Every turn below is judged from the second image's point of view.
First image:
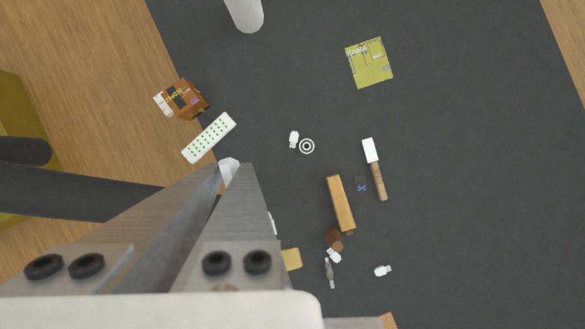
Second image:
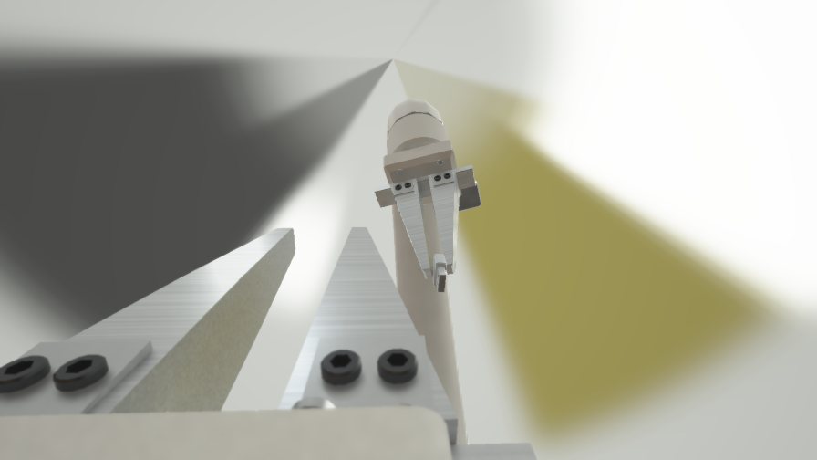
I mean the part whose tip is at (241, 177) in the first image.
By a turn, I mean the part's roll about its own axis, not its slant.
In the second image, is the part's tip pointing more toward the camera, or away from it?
toward
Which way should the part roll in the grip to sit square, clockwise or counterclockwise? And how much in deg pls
18° counterclockwise
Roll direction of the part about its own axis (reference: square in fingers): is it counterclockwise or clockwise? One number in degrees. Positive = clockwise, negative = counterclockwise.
18
